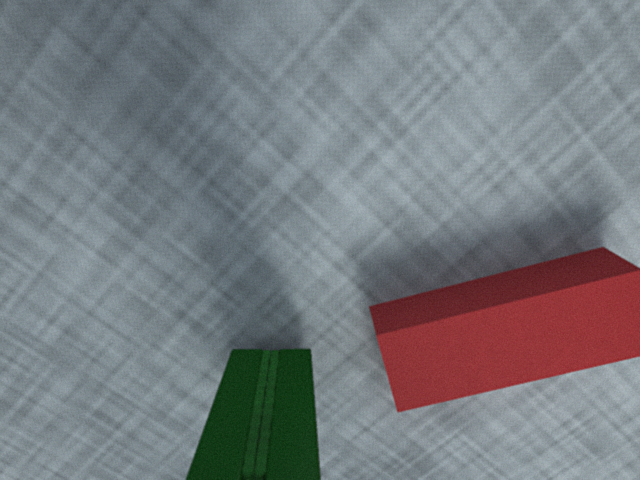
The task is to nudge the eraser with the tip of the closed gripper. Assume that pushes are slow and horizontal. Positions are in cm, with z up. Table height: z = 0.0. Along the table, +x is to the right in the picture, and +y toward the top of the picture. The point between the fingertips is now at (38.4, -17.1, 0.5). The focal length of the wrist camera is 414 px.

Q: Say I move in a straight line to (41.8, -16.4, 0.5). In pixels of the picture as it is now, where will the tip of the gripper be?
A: (405, 358)

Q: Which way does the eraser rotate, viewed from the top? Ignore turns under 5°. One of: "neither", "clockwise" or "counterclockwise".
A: neither
